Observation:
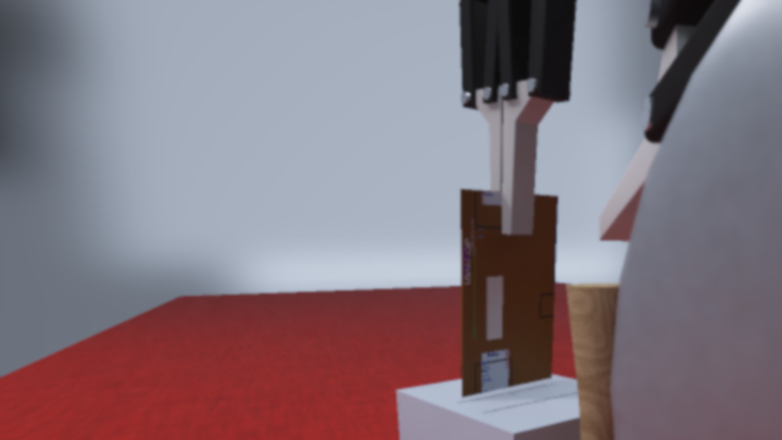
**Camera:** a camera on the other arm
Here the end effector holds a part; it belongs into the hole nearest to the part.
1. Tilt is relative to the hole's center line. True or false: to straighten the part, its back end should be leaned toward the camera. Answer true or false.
false
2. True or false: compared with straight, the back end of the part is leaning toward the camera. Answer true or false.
true
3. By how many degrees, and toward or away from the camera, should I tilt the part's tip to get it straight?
3 degrees, toward the camera.
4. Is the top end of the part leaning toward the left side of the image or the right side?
Right side
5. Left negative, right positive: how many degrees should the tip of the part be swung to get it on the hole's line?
3°
